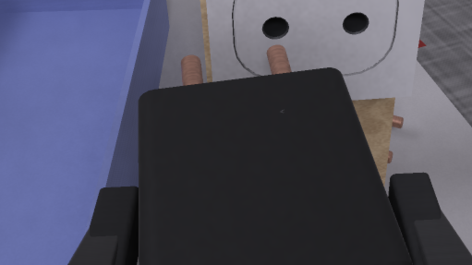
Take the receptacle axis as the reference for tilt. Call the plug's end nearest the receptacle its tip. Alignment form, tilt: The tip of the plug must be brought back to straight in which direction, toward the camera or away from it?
The tip must be brought back 6° away from the camera.

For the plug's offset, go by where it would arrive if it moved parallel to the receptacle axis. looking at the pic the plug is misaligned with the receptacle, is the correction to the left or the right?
to the right

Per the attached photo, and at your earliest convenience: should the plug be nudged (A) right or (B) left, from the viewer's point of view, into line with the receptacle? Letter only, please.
A

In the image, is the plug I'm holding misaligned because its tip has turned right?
No
